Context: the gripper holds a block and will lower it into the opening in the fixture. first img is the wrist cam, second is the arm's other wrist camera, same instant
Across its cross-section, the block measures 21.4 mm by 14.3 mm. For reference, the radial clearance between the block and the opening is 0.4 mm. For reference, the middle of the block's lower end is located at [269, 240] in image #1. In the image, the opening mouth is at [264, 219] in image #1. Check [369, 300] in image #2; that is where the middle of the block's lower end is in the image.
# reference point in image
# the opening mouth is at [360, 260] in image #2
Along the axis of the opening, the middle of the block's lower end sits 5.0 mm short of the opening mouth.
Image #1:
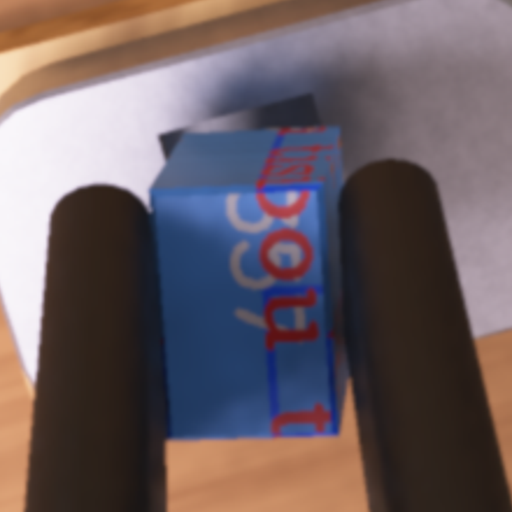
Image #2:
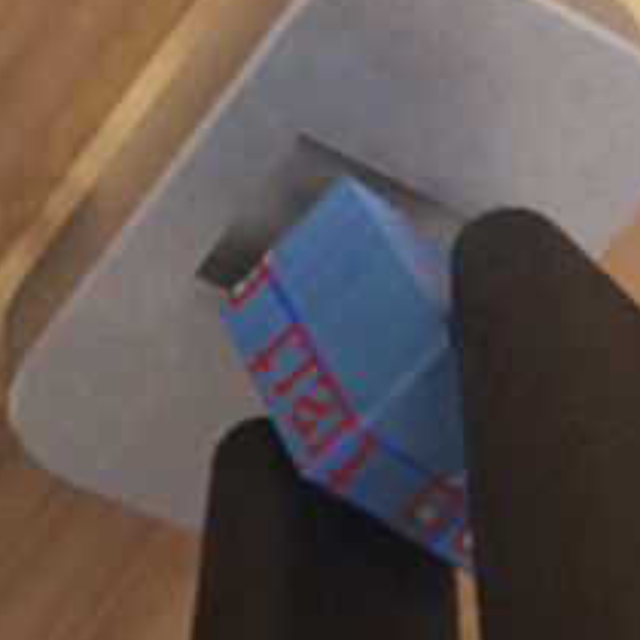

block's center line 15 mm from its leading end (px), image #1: [251, 291]
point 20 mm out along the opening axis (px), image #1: [274, 307]
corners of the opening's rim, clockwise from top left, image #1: [156, 134], [312, 92], [369, 303], [218, 344]
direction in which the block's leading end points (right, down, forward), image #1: [0.07, -0.12, 0.99]
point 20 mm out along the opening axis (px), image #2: [410, 424]
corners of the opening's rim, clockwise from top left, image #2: [301, 133], [525, 245], [414, 376], [192, 275]
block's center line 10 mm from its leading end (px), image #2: [416, 376]
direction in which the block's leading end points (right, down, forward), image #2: [-0.35, -0.50, 0.79]
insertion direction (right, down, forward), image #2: [-0.18, -0.54, 0.82]
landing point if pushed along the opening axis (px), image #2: [357, 261]
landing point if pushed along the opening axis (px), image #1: [267, 220]

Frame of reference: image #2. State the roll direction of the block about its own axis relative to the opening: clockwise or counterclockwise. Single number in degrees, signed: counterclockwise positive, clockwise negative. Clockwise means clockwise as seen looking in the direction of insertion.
-11.0

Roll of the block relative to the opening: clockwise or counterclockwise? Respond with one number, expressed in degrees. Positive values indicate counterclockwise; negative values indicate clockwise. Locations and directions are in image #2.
-11.0

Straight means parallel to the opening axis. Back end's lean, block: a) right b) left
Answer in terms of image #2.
a

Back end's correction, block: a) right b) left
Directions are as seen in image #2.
b

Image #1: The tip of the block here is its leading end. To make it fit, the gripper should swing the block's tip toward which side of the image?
Left

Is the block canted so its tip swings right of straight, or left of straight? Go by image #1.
Right
